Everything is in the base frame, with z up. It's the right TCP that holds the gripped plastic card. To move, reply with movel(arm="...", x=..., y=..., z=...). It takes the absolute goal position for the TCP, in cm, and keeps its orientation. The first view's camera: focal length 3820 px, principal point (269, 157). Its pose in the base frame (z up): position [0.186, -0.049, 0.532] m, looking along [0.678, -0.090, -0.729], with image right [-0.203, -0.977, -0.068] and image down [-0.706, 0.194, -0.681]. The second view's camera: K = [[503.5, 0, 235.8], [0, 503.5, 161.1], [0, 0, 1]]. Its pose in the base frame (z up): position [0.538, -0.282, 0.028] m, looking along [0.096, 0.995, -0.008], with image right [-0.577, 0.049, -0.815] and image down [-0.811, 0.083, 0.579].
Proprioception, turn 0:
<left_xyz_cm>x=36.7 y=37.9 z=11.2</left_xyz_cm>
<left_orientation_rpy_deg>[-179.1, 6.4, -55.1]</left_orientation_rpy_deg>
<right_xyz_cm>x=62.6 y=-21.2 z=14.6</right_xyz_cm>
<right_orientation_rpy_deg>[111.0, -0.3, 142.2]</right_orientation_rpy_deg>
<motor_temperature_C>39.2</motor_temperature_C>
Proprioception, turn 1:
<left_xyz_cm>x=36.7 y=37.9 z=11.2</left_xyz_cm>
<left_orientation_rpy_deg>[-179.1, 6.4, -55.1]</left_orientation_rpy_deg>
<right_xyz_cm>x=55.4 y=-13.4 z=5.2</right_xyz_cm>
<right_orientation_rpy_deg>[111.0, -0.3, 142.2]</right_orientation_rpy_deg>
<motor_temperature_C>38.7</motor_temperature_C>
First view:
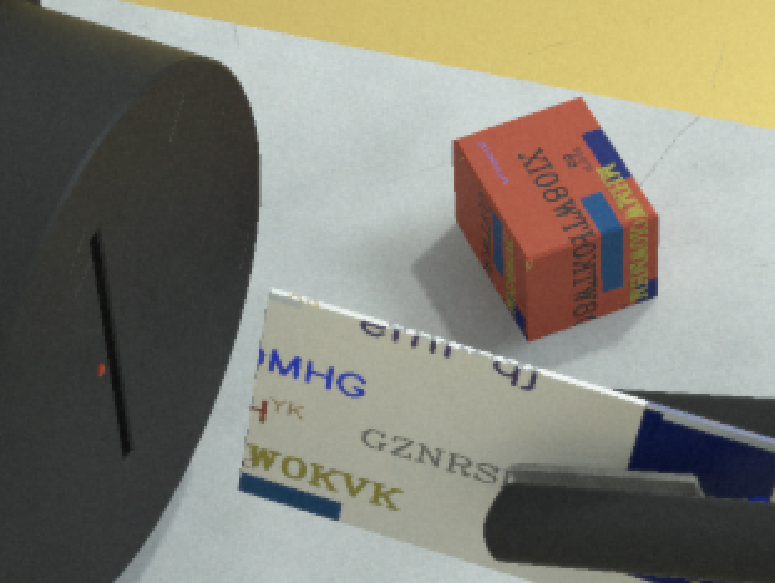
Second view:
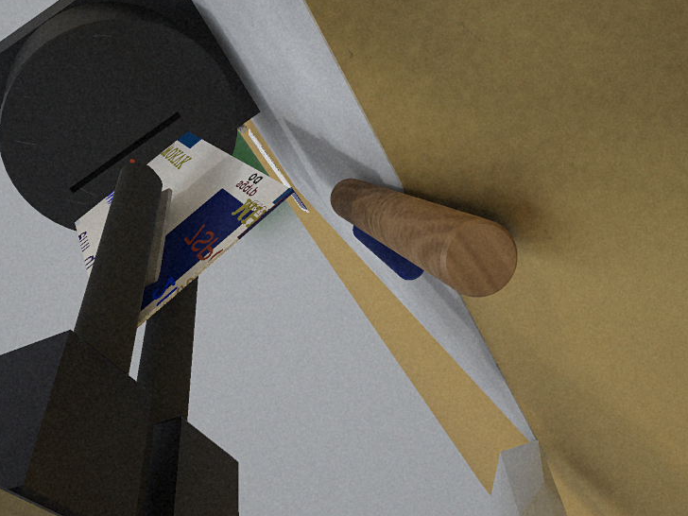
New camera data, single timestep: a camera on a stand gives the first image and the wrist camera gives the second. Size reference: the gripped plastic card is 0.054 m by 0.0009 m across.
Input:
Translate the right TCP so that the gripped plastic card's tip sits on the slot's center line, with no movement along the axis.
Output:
movel(arm="right", x=55.3, y=-13.3, z=5.3)
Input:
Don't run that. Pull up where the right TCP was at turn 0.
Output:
x=62.6 y=-21.2 z=14.6
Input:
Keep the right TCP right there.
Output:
movel(arm="right", x=55.4, y=-13.4, z=5.2)
